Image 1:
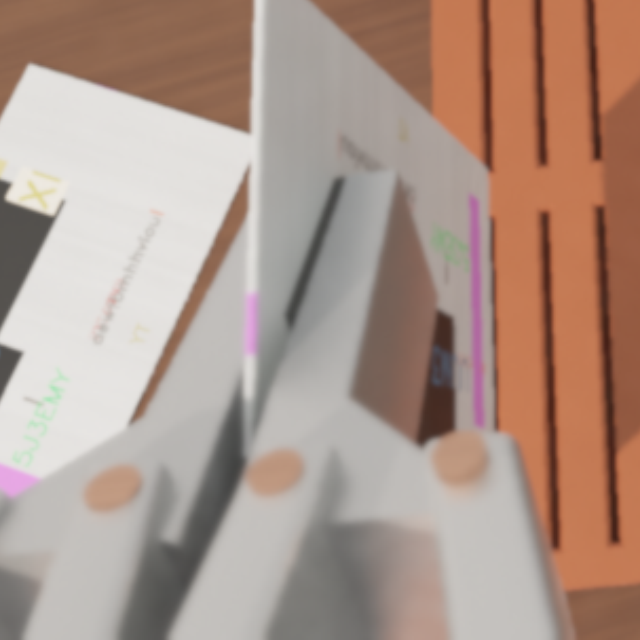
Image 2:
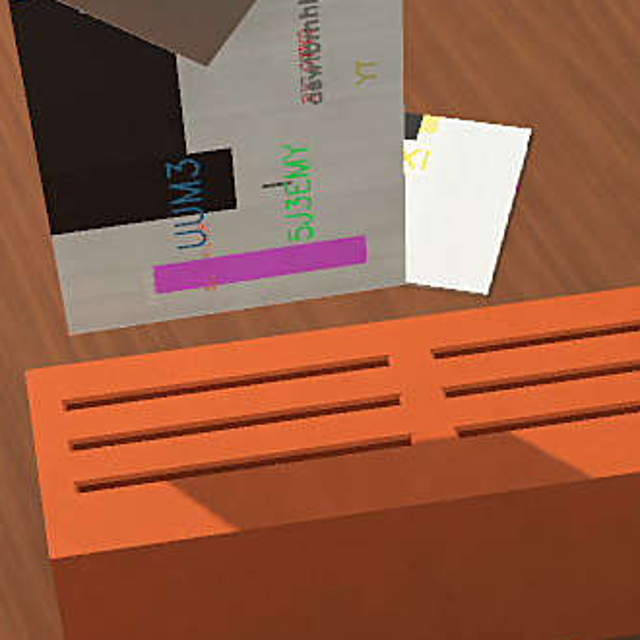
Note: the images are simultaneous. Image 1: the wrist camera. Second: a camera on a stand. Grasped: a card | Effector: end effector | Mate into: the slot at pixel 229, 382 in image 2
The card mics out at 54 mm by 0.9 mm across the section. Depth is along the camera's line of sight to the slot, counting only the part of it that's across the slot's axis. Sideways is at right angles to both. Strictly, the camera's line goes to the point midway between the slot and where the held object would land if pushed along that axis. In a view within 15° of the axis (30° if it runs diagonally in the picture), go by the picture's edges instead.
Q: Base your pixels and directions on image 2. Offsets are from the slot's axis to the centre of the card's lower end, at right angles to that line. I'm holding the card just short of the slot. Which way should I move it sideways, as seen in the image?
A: Left.
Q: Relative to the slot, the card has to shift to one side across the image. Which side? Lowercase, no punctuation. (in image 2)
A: left
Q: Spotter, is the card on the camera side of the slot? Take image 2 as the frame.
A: Yes
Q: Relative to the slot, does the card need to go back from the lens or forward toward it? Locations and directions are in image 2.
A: Back from the lens, 4.6 mm.
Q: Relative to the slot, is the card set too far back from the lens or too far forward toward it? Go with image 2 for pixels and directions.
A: Too far forward toward the lens, 4.6 mm.
